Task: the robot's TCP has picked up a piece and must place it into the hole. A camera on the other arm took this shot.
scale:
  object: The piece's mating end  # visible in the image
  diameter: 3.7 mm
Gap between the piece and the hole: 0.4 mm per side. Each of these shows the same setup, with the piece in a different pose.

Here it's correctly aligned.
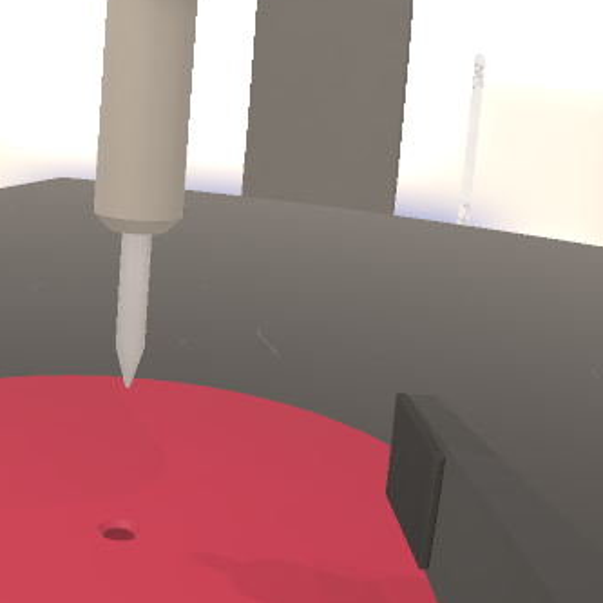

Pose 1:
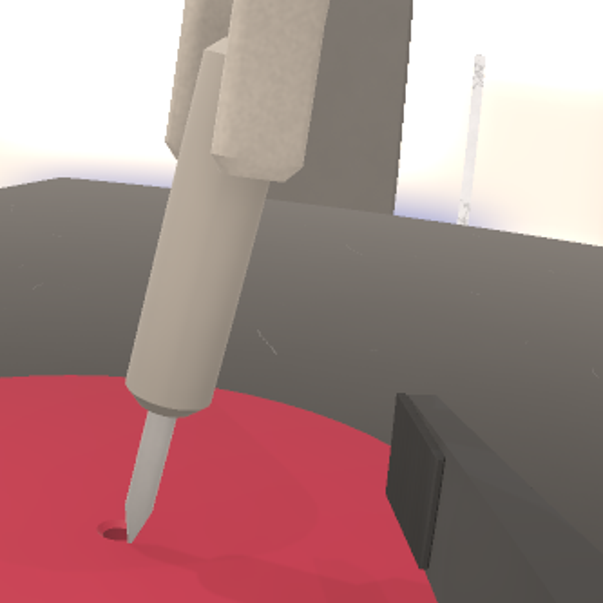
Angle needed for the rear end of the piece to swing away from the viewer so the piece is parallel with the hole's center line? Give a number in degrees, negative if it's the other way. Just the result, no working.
2.7
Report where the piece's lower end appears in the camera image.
(129, 542)
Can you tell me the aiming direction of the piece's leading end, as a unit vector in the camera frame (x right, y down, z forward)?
[-0.23, 0.92, 0.32]

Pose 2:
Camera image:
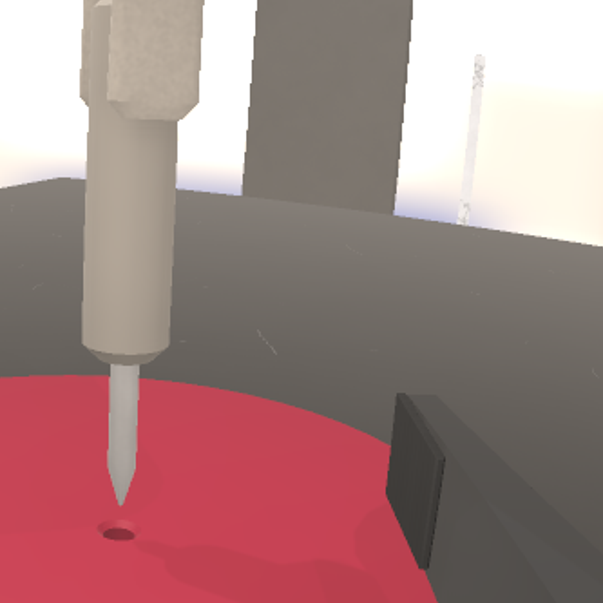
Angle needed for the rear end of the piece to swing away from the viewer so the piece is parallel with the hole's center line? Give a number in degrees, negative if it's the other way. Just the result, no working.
-1.0
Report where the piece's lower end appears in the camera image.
(120, 504)
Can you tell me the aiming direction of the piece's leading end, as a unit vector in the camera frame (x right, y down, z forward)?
[-0.04, 0.96, 0.26]

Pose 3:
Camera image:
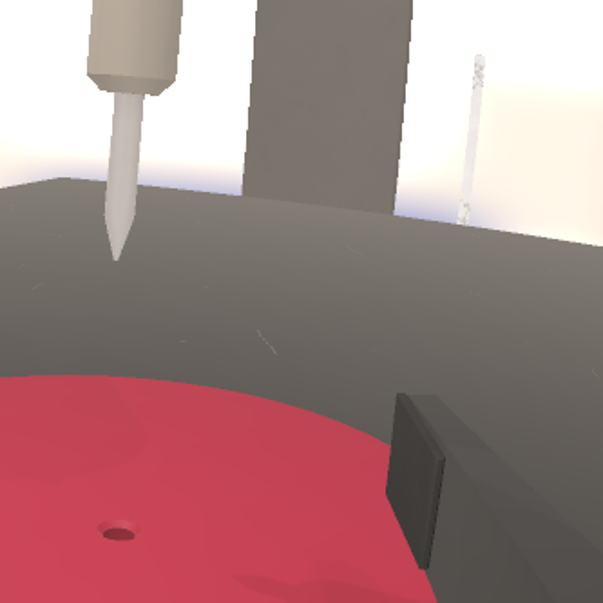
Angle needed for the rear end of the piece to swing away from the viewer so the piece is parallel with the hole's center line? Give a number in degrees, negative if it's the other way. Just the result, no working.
-1.2
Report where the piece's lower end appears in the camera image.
(115, 260)
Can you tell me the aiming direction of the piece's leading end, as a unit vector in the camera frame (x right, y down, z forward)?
[-0.09, 0.96, 0.26]

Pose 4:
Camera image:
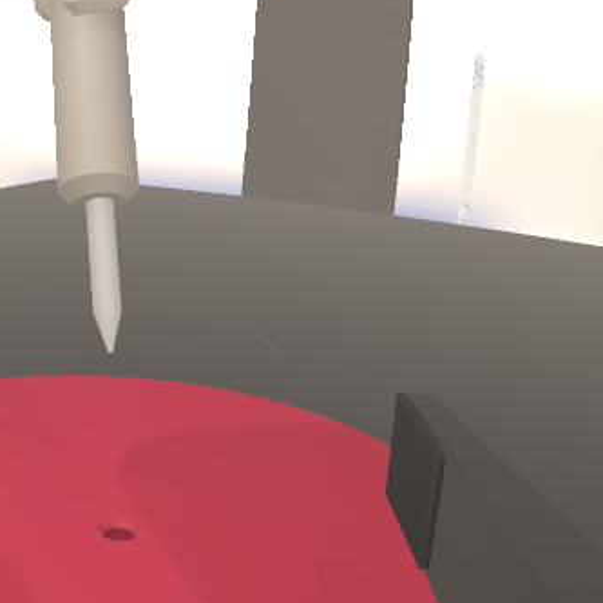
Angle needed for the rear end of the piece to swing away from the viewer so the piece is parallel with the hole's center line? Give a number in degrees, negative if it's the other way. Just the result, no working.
-29.1
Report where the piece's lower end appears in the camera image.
(110, 352)
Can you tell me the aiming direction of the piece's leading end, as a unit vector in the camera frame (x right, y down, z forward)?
[0.08, 0.97, -0.22]

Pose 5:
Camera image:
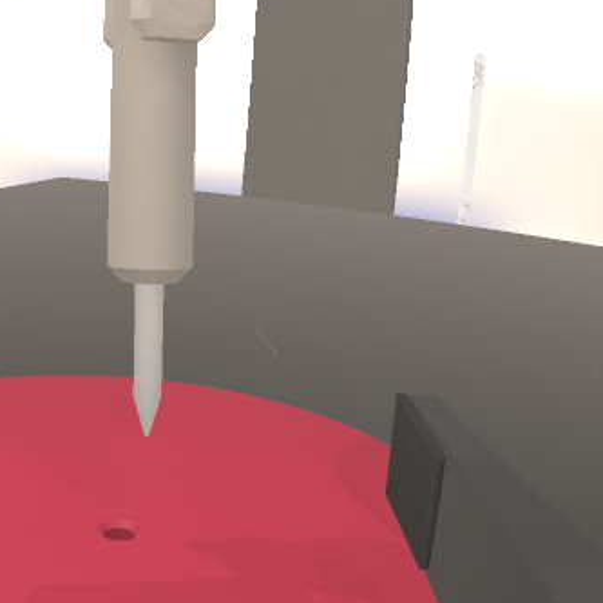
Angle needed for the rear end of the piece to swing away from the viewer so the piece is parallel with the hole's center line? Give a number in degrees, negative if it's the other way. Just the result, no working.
-7.2
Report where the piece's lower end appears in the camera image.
(146, 436)
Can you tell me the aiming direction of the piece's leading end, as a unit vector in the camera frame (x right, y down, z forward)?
[-0.02, 0.99, 0.16]
